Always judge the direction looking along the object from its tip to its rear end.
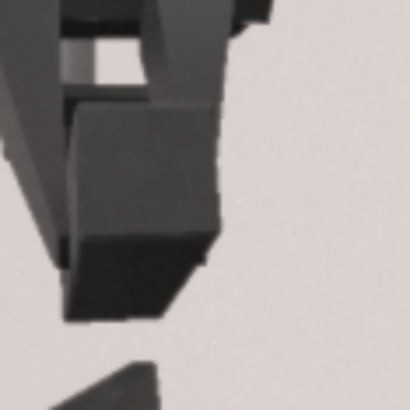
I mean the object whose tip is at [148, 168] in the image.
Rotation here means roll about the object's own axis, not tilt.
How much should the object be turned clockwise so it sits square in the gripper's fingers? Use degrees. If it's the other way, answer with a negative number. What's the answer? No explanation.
+1
